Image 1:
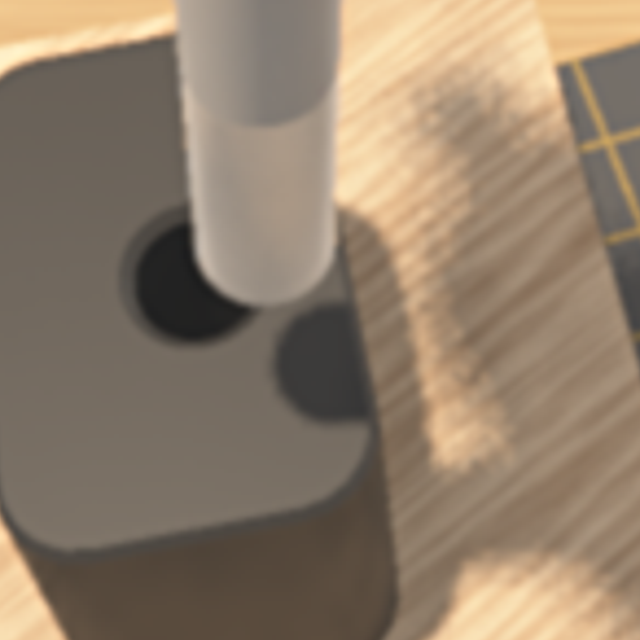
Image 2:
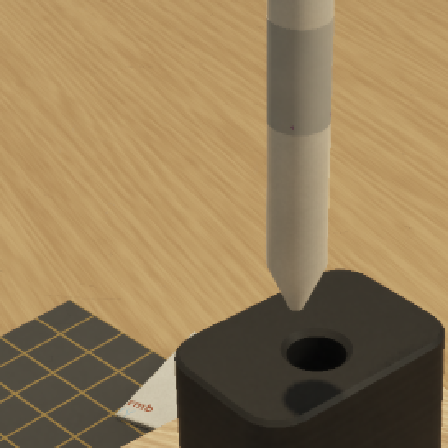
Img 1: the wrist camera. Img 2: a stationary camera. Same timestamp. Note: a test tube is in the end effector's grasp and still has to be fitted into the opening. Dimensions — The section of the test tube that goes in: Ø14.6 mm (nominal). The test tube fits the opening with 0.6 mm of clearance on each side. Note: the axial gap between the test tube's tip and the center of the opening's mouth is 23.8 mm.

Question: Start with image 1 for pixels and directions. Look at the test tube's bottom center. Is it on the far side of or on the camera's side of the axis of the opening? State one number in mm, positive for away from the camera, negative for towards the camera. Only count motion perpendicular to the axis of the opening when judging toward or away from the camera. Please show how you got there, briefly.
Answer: Image 1: bottom at (266, 288), opening at (195, 274)
Image 2: bottom at (295, 306), opening at (316, 349)
Let g be the gap along the axis, d the offset away from image 1's camera, and s the offset to the right in image 1
s ≈ 7.6 mm
In image 1 it looks -3.6 mm out along the axis: 0.42 g + 0.91 d - 0.03 s = -3.6
In image 2 it looks 10.1 mm out along the axis: 0.81 g + 0.41 d - 0.41 s = 10.1
Solving: g = 23.7 mm, d = -14.7 mm
Final answer: -14.7
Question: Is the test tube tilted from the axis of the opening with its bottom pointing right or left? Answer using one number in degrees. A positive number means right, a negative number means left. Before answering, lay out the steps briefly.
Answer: Bottom at (266, 288)
50 mm back along its center line: (260, 68)
If it were straight, that would be at (219, 61)
The difference has a component of 37.8 px right
At about 10.93 px/mm, that's 37.8 / 10.93 = 3.5 mm
Its rear end leans asin(3.5 / 50) = 4° that way, so its bottom points left
Final answer: -4
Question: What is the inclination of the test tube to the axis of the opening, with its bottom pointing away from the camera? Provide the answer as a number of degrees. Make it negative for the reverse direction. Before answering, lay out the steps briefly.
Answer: If it were straight, the test tube would be seen about 24° from end-on
It's seen about 23° from end-on
Its rear end leans 24 - 23 = 1° towards the camera, so its bottom points away from the camera
Final answer: +1
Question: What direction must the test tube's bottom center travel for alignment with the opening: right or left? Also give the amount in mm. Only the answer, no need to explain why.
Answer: Left, 7.6 mm
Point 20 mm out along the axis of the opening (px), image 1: (175, 201)
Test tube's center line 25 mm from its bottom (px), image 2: (297, 220)
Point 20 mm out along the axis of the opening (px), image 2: (315, 283)
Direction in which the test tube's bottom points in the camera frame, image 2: [0.01, 0.89, 0.46]
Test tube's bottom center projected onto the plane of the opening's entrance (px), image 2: (297, 386)
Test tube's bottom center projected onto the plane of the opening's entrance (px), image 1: (283, 372)
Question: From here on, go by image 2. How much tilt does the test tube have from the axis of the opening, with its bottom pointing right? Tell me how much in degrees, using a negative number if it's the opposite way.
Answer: -2
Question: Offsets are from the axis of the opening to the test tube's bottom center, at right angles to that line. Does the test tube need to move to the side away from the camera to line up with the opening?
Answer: Yes
